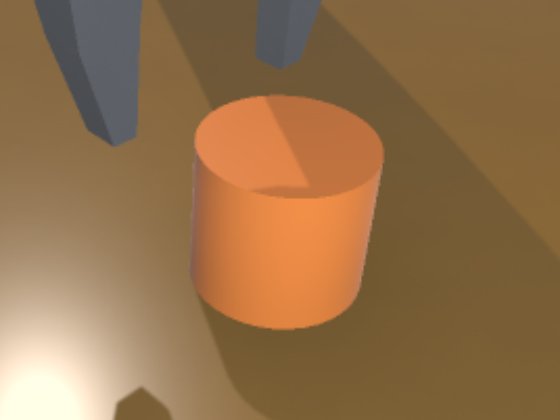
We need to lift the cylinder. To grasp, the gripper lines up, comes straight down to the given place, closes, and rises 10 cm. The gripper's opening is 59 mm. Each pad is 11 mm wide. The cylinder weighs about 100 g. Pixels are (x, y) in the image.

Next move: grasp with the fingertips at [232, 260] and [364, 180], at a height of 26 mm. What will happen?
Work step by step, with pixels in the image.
Way in: clear.
The fingers overlap it by 22 mm from their tips.
Width at the pads: 53 mm
Once gripped, the pads press on it about 5° from head-on.
Weight: about 100 g
Center of mass: [281, 209], 9 mm horizontally from the middle of where it's gripped
The pads can hold that.
Answer: It's held firmly, and lifts cleanly.
